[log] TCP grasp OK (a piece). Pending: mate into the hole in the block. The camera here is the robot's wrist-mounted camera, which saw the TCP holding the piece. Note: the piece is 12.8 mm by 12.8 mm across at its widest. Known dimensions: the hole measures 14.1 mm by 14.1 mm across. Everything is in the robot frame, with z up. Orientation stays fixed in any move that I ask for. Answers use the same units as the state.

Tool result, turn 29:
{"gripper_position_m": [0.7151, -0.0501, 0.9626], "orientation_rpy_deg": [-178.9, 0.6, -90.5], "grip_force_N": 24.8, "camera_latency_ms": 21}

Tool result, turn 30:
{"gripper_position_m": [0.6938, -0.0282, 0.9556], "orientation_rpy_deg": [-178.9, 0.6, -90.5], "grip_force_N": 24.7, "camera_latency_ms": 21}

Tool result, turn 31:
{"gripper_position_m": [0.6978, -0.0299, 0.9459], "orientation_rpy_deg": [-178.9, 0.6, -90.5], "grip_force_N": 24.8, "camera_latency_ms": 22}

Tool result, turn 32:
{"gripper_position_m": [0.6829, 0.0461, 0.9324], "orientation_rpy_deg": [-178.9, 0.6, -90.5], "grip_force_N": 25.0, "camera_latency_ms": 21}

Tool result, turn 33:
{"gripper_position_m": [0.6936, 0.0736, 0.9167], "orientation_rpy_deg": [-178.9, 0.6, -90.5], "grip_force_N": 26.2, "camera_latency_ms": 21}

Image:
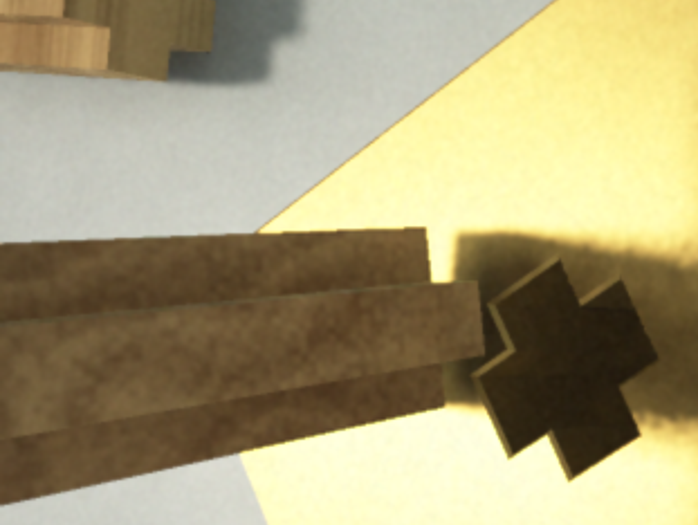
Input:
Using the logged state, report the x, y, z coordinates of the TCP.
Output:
[0.6936, 0.0736, 0.9167]

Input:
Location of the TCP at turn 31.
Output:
[0.6978, -0.0299, 0.9459]

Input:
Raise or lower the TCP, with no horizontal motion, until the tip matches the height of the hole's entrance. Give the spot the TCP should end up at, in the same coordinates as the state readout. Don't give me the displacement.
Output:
[0.6936, 0.0736, 0.9138]

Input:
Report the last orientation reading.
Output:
[-178.9, 0.6, -90.5]

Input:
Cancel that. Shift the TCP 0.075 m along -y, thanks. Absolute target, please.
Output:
[0.6936, -0.0014, 0.9167]
